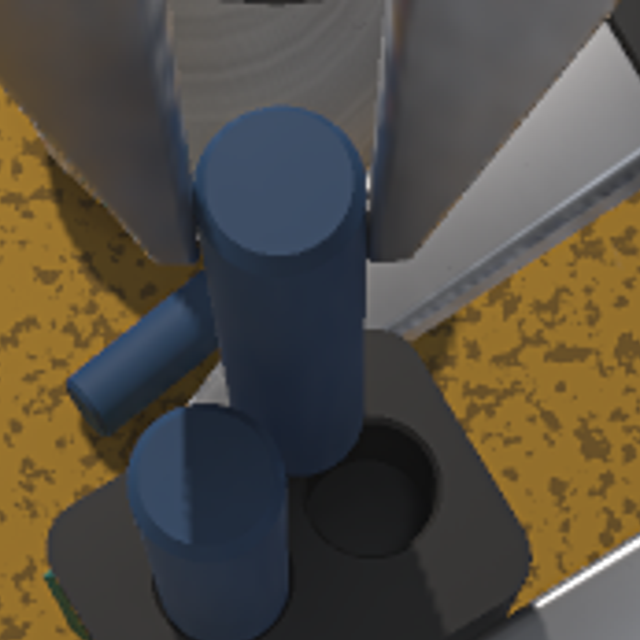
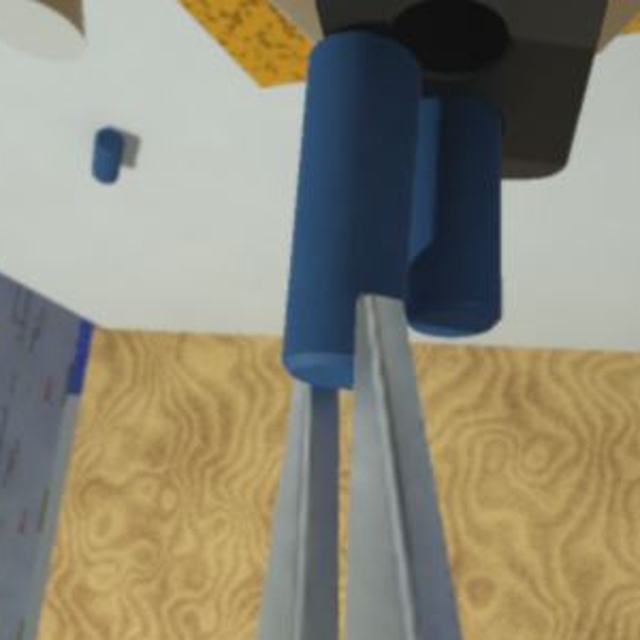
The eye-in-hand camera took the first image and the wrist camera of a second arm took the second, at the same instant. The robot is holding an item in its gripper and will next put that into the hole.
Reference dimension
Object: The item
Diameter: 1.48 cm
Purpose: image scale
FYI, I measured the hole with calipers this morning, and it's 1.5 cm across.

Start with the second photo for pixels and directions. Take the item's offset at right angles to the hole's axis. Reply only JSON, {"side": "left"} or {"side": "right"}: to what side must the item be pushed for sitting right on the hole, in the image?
{"side": "right"}
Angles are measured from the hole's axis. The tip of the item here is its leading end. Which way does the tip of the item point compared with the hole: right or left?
Right
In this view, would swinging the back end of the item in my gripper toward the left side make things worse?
Yes
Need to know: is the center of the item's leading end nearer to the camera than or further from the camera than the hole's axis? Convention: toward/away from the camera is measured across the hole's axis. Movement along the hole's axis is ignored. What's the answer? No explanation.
further
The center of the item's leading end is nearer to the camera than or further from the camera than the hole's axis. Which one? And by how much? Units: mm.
3.8 mm further
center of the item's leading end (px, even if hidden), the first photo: (298, 416)
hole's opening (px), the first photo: (371, 487)
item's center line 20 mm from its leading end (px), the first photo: (290, 323)
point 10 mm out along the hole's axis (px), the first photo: (376, 453)
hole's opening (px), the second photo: (450, 42)
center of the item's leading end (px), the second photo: (366, 61)
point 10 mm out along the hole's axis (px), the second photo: (449, 116)
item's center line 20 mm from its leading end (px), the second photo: (354, 207)
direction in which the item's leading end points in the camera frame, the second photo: [0.06, -0.99, 0.12]
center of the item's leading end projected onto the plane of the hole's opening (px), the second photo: (366, 57)
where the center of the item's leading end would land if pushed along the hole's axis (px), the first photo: (298, 418)
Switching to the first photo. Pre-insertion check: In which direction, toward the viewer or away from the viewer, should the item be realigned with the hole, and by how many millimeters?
Toward the viewer, 7.2 mm
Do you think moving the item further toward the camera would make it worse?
No
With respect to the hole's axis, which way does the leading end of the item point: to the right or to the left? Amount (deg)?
2.4° right
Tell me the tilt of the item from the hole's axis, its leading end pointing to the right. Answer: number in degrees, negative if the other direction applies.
2.4
